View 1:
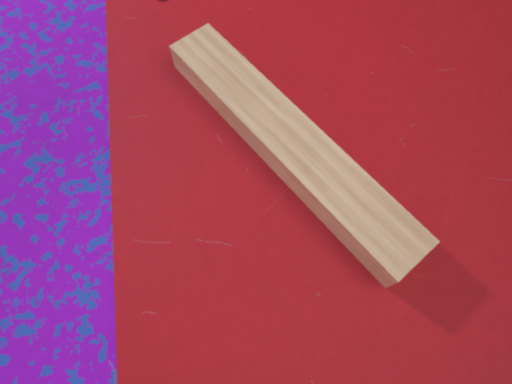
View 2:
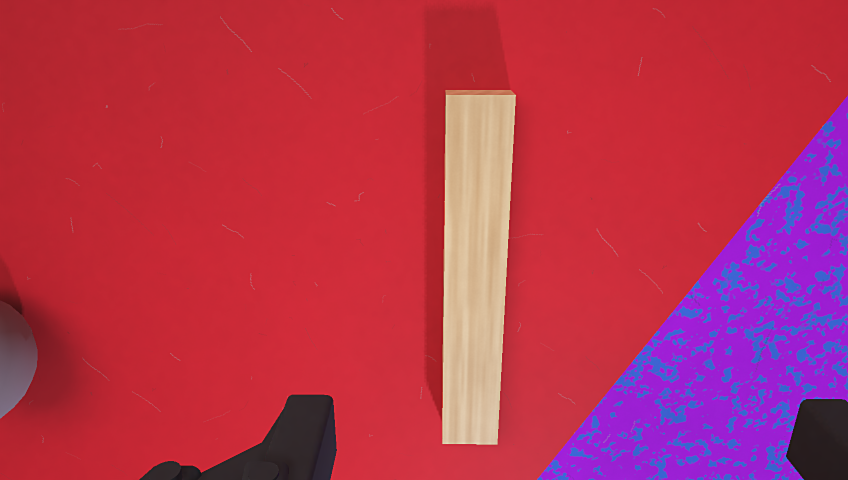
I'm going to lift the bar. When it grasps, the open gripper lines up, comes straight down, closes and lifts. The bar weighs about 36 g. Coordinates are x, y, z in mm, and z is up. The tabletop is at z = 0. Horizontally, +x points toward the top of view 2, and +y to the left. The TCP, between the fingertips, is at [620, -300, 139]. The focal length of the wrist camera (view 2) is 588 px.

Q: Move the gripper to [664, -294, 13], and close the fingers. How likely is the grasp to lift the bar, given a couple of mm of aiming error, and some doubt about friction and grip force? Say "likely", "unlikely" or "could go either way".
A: could go either way

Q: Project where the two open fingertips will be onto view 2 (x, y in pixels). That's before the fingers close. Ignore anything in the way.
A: [367, 101] and [606, 101]

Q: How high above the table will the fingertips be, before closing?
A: 13 mm
